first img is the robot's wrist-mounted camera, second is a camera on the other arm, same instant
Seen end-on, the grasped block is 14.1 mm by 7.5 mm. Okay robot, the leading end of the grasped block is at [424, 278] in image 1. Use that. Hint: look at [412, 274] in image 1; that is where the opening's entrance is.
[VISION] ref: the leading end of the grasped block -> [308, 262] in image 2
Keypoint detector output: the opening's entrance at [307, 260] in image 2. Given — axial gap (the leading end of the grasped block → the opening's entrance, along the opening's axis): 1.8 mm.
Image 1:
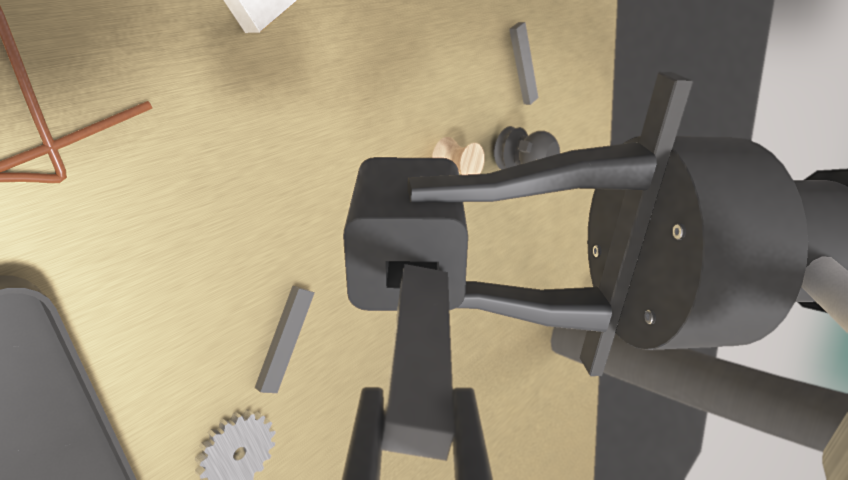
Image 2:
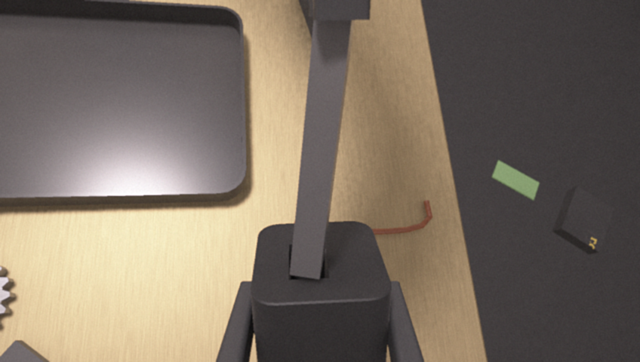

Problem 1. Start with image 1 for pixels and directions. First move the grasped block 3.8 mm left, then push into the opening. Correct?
No. Swing the grasped block's rear end 6.7 degrees farther from the camera, pivoting on its tip. Roll it 10.4 degrees counterclockwise, as seen from its rear end. Then make that move, and push it straight in.

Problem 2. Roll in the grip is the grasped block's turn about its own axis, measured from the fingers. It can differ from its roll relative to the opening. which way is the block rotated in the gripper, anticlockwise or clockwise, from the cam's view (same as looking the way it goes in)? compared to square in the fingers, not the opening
clockwise

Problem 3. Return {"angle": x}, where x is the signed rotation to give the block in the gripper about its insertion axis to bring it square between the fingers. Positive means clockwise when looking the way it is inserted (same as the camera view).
{"angle": -10.5}
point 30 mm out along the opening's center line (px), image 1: [410, 334]
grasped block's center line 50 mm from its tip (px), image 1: [419, 373]
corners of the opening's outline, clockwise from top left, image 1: [385, 261], [438, 261], [438, 288], [386, 288]
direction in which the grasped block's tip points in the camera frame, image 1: [0.02, -0.40, 0.92]
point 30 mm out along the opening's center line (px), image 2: [305, 158]
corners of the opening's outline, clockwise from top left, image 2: [288, 244], [324, 242], [329, 278], [288, 280]
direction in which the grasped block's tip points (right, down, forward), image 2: [-0.11, 0.93, 0.36]
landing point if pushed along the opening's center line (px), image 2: [308, 268]
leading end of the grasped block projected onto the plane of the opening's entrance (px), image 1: [424, 274]
